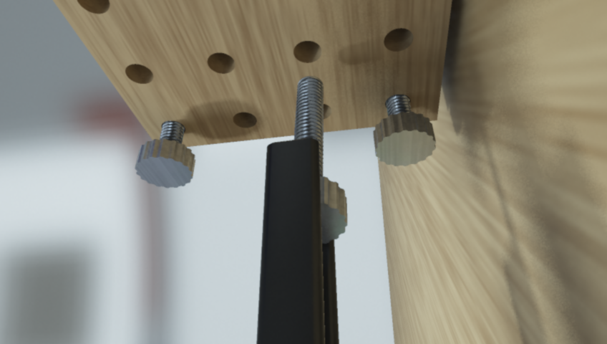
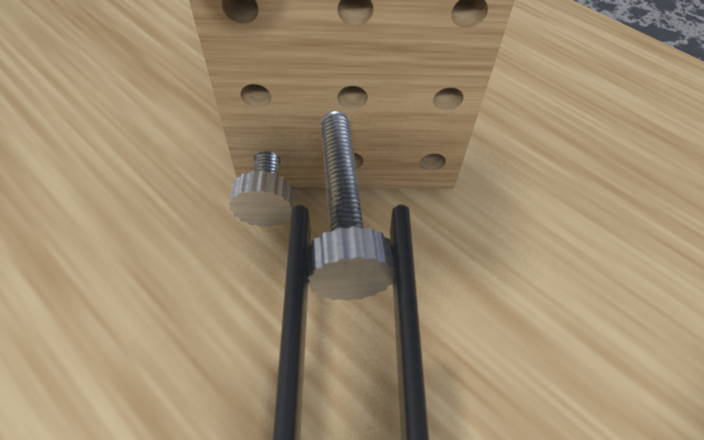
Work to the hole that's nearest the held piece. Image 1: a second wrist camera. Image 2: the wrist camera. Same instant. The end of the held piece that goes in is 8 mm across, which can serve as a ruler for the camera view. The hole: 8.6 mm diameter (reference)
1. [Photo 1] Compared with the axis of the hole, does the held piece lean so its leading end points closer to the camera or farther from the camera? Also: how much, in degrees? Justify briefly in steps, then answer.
If it were straight, the held piece would be seen about 45° from end-on
It's seen about 40° from end-on
Its tail end leans 45 - 40 = 5° closer to the camera, so its leading end points farther from the camera
So: farther, 5°
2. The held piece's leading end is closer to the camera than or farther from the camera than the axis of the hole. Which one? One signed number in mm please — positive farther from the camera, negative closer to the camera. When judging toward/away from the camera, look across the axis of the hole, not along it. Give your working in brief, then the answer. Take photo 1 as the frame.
Photo 1: leading end at (310, 85), hole at (307, 52)
Photo 2: leading end at (335, 121), hole at (352, 97)
Let g be the gap along the axis, d the offset away from photo 1's camera, and s the offset to the right in photo 1
s ≈ 0.7 mm
In photo 1 it looks 9.6 mm out along the axis: 0.66 g + 0.76 d = 9.6
In photo 2 it looks -4.7 mm across the axis (right is positive): -0.99 d - 0.17 s = -4.7
Solving: g = 9.2 mm, d = 4.6 mm
So: 4.6
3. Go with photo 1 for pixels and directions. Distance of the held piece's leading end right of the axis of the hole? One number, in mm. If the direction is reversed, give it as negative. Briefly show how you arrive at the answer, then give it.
Leading end at (310, 85), hole at (307, 52)
Gap along the axis ≈ 9.4 mm
Pushed straight in, it lands at (310, 63)
Its miss has a component of 2.4 px right
Scale that way ≈ 3.28 px/mm
Offset = 2.4 / 3.28 = 0.7 mm
So: 0.7
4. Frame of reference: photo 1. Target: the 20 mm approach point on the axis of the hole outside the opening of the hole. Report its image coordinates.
(308, 101)
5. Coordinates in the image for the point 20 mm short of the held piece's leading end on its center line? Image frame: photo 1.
(308, 134)
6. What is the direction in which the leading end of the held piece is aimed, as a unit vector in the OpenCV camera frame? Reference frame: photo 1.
[0.03, -0.78, 0.63]
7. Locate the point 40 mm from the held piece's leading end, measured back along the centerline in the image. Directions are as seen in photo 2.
(348, 246)
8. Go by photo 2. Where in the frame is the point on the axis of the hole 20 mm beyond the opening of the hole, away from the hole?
(352, 150)
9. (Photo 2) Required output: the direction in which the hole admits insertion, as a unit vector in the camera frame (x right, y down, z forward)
[0.00, -0.83, 0.56]
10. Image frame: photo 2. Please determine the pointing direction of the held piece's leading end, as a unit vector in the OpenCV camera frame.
[-0.09, -0.81, 0.57]
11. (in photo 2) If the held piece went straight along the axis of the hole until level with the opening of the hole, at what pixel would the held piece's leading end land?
(335, 97)
